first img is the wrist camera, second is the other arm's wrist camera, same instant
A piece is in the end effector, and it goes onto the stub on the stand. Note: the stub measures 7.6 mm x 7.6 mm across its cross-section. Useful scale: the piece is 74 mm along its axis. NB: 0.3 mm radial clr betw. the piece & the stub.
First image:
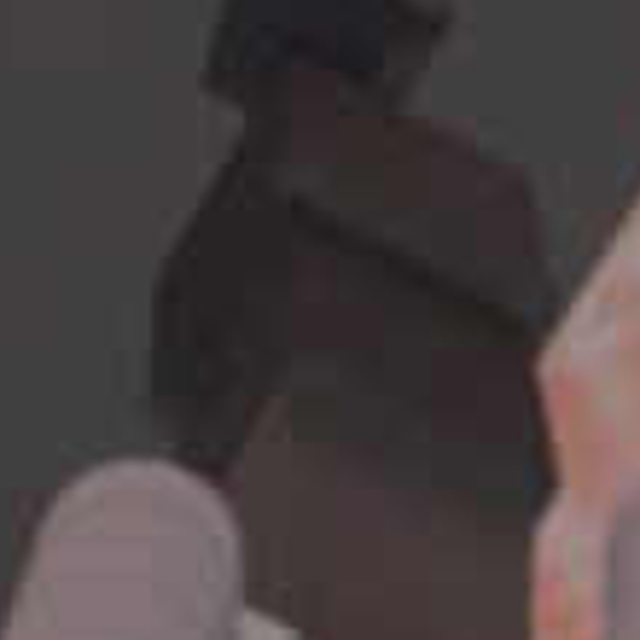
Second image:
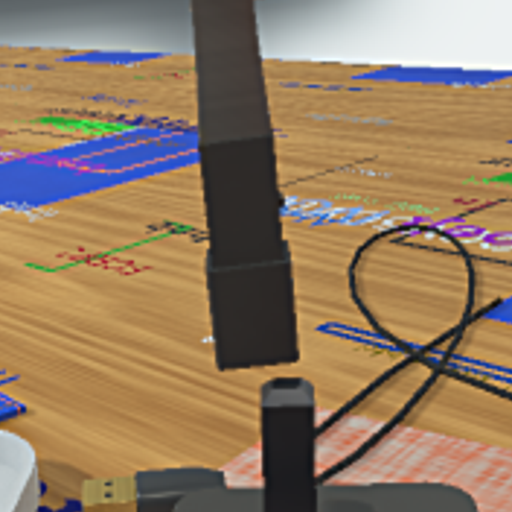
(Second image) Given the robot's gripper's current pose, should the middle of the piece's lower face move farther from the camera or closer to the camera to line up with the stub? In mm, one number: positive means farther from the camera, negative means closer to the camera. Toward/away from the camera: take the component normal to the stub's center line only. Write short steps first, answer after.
The second image: leading end at (257, 352), stub at (286, 383)
The first image: leading end at (345, 236), stub at (324, 65)
Let g be the gap along the axis, d the offset away from the second image's camera, and s the offset to the right in the second image
s ≈ -4.1 mm
In the second image it looks 4.5 mm out along the axis: 0.92 g + 0.38 d + 0.01 s = 4.5
In the first image it looks 6.6 mm out along the axis: 0.24 g + 0.9 d - 0.37 s = 6.6
Solving: g = 2.9 mm, d = 4.9 mm
So: -4.9

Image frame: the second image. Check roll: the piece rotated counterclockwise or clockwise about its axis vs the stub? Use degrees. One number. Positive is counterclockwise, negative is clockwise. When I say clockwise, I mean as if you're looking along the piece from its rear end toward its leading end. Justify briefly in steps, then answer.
Across its leading end, its midline runs from (216, 357) to (297, 348)
Matched to the stub, that would run from (216, 356) to (297, 348)
So it's rolled about 1° counterclockwise
So: +1

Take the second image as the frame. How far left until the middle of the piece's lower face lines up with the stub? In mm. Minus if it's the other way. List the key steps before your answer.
Leading end at (257, 352), stub at (286, 383)
Gap along the axis ≈ 2.8 mm
Pushed straight on, it lands at (257, 371)
Its miss has a component of 28.7 px left
Scale that way ≈ 7.05 px/mm
Offset = 28.7 / 7.05 = 4.1 mm
So: -4.1

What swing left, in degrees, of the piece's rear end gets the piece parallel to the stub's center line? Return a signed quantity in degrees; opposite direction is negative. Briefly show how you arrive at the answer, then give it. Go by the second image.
Leading end at (257, 352)
30 mm back along its center line: (236, 140)
If it were straight, that would be at (249, 138)
The difference has a component of 13.7 px left
At about 7.61 px/mm, that's 13.7 / 7.61 = 1.8 mm
Its rear end leans asin(1.8 / 30) = 3° that way, so its leading end points right
So: -3
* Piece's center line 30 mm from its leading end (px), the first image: (365, 519)
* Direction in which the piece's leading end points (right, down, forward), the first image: [-0.06, -0.14, 0.99]
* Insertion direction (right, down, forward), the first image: [-0.01, -0.11, 0.99]
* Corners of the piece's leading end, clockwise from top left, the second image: (217, 343), (295, 334), (300, 363), (216, 372)
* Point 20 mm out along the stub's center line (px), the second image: (283, 243)
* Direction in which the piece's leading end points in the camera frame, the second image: [0.15, 0.88, 0.45]
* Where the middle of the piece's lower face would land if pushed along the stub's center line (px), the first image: (347, 217)

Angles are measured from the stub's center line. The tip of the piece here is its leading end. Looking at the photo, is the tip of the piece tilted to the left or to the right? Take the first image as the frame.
To the left.

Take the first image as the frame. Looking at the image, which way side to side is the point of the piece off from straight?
Left
